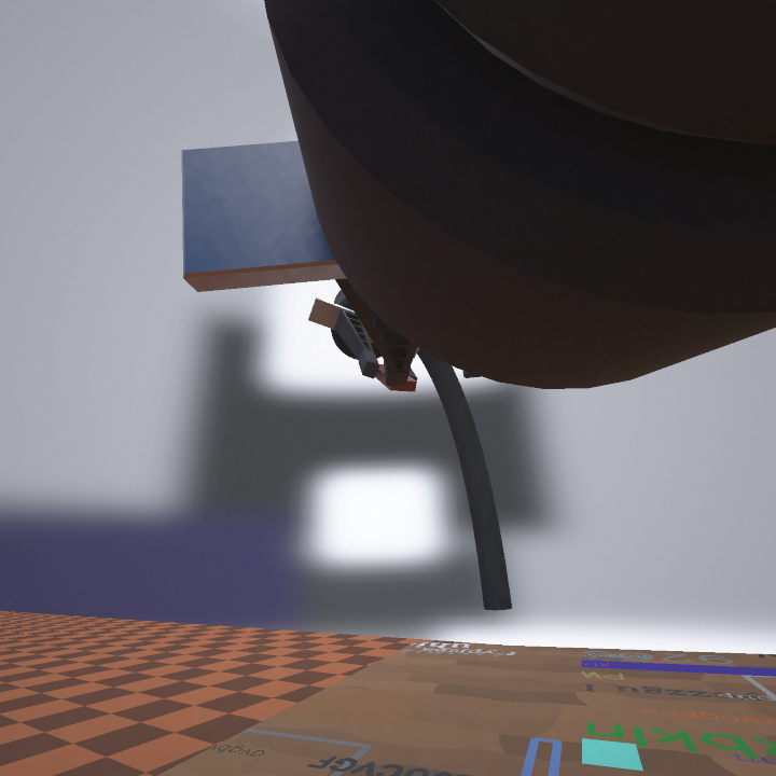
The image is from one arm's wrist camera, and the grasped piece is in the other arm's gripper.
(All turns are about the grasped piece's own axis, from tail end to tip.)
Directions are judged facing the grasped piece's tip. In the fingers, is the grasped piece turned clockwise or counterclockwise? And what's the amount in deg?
13° counterclockwise
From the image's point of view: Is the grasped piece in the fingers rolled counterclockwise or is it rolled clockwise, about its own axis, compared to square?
Counterclockwise
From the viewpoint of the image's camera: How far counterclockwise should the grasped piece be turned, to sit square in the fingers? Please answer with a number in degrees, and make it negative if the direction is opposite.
-13
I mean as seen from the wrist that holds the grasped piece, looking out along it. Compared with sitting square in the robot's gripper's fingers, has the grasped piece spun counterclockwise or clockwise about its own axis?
Clockwise
